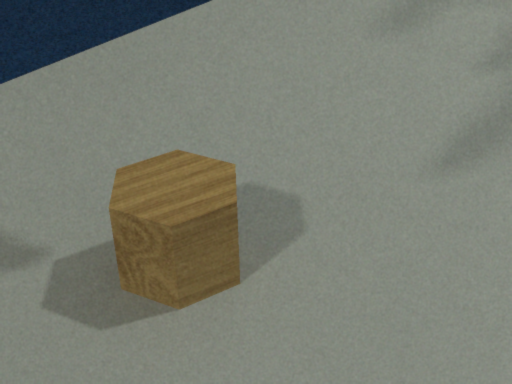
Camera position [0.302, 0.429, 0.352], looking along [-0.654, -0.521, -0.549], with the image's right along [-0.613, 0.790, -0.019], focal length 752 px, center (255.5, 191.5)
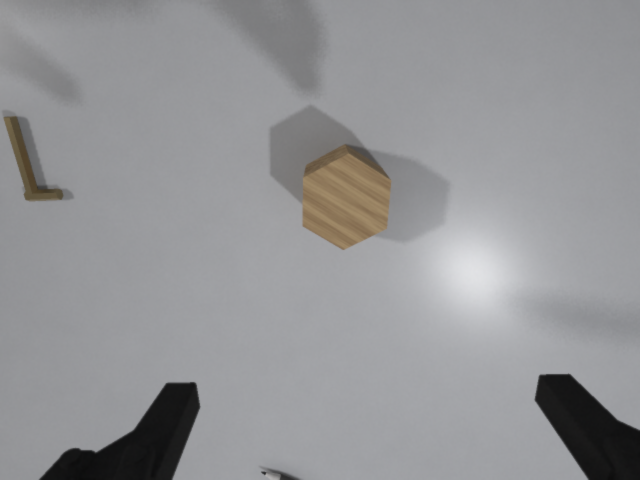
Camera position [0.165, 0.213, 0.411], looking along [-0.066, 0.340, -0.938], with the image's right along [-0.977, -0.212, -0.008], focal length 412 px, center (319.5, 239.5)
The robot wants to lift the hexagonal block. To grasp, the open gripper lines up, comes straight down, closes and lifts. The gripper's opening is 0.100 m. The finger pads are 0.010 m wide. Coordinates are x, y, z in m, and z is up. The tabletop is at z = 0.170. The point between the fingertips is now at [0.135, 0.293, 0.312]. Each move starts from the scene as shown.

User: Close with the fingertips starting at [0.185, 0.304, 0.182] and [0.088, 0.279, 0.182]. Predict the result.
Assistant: A finger catches its edge, and pushes it aside.

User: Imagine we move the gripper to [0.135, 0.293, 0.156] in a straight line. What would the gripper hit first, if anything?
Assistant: The table

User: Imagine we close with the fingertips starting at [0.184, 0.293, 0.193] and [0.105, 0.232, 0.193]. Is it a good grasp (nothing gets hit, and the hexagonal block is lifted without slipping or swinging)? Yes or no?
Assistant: Yes

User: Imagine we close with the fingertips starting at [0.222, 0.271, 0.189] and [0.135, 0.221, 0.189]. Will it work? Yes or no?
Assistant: No

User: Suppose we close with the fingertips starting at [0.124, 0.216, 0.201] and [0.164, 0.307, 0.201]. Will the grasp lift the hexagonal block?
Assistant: Yes.

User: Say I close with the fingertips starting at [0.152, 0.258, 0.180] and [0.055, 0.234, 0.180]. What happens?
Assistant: A finger hits the hexagonal block on the way in.
